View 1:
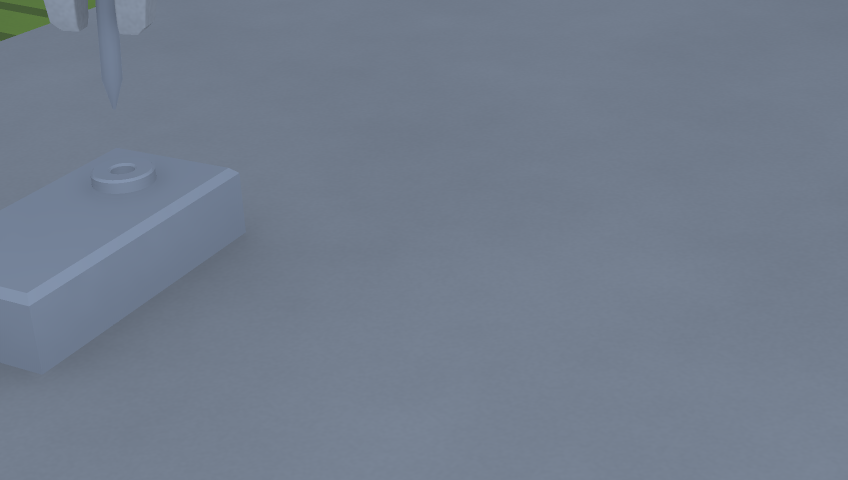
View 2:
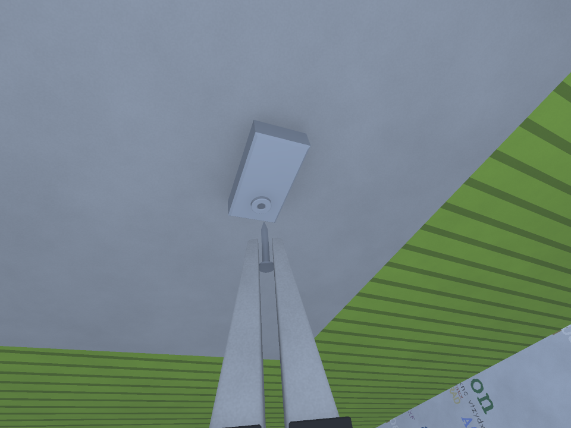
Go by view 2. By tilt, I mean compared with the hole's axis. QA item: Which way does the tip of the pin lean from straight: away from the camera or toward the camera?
The tip leans 3° toward the camera.
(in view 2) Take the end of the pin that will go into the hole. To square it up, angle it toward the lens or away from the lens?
Away from the lens
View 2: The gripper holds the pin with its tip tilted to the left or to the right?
The tip is tilted to the right.
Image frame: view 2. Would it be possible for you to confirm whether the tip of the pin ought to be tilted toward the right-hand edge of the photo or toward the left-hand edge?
It ought to be tilted toward the left-hand edge.
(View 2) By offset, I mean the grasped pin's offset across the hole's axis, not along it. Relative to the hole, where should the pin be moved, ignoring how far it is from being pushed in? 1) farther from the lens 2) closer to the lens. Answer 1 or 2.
2
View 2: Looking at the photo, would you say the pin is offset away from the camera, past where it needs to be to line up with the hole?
Yes
